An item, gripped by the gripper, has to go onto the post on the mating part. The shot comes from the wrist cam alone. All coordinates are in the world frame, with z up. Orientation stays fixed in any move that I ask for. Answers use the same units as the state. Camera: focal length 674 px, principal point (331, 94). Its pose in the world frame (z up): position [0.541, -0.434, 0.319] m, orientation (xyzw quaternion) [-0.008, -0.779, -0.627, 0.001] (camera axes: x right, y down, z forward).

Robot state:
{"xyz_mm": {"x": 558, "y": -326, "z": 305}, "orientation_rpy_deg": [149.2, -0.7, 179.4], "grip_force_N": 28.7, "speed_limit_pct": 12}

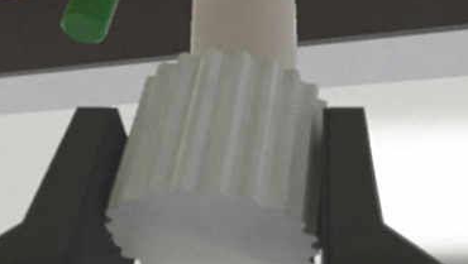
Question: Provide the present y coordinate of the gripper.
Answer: -326
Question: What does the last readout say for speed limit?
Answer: 12%
